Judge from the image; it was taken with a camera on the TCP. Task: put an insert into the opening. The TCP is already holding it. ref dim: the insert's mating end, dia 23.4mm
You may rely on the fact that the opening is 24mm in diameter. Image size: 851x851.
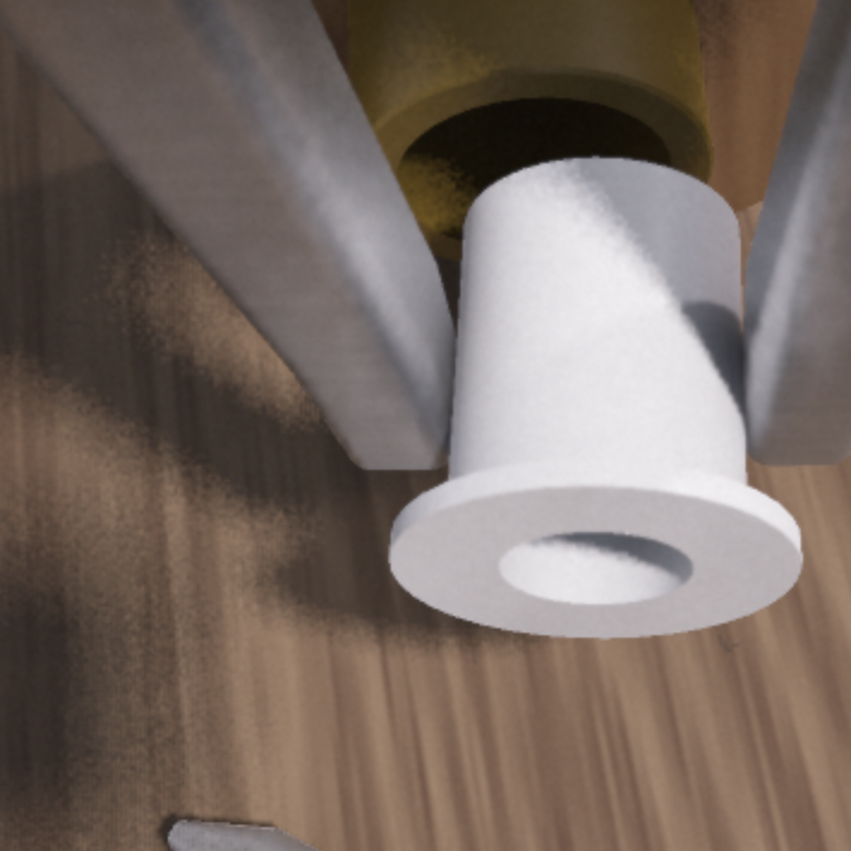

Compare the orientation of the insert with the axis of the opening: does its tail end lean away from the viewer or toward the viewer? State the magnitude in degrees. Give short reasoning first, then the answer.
Leading end at x=602, y=236
30 mm back along its center line: x=596, y=566
If it were straight, that would be at x=633, y=568
The difference has a component of 3.5 px toward the viewer
At about 4.49 px/mm, that's 3.5 / 4.49 = 0.8 mm
Its tail end leans asin(0.8 / 30) = 2° that way, so its leading end points away from the viewer
Final answer: Toward, 2°
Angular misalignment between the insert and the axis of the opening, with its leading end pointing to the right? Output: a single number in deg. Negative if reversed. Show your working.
Leading end at x=602, y=236
30 mm back along its center line: x=596, y=566
If it were straight, that would be at x=633, y=568
The difference has a component of 36.6 px to the left
At about 12.96 px/mm, that's 36.6 / 12.96 = 2.8 mm
Its tail end leans asin(2.8 / 30) = 5° that way, so its leading end points to the right
Final answer: +5
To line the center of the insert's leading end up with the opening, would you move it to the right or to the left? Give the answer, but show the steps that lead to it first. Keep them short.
Leading end at x=602, y=236, opening at x=535, y=178
Gap along the axis ≈ 6.7 mm
Pushed straight in, it lands at x=596, y=170
Its miss has a component of 61.6 px to the right
Scale that way ≈ 11.54 px/mm
Offset = 61.6 / 11.54 = 5.3 mm
Final answer: Left
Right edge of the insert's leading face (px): x=739, y=236
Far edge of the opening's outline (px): x=542, y=248
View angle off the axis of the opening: 57°
